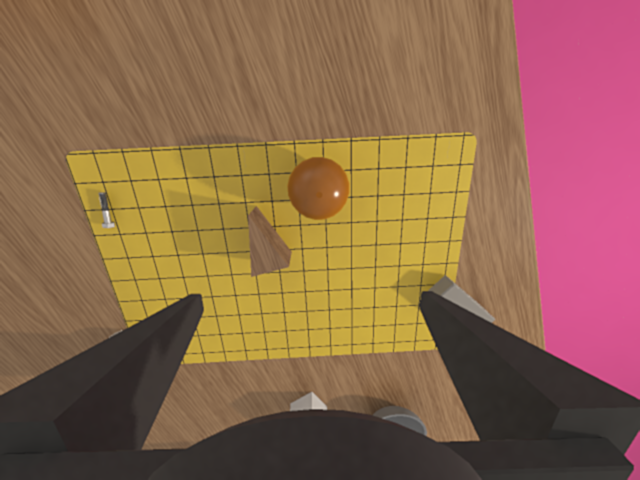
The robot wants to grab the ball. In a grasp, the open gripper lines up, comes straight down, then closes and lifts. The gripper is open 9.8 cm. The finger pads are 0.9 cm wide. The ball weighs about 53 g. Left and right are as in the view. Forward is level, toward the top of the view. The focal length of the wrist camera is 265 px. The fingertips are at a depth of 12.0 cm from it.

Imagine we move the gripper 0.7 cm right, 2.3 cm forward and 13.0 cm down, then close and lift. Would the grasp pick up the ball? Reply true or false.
true
